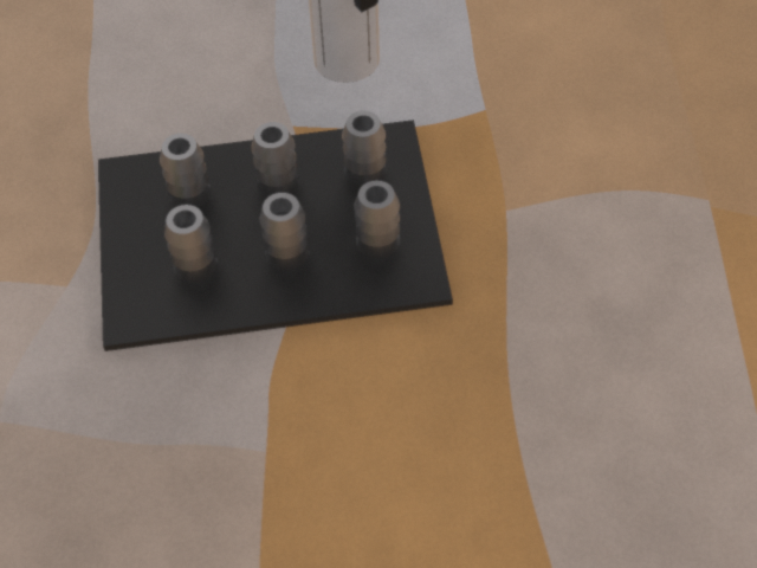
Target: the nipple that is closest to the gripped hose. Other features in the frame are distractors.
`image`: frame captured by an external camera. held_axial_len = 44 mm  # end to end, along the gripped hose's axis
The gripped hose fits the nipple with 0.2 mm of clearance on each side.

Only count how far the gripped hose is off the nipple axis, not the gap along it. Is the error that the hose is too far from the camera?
Yes

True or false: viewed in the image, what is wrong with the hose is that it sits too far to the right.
False
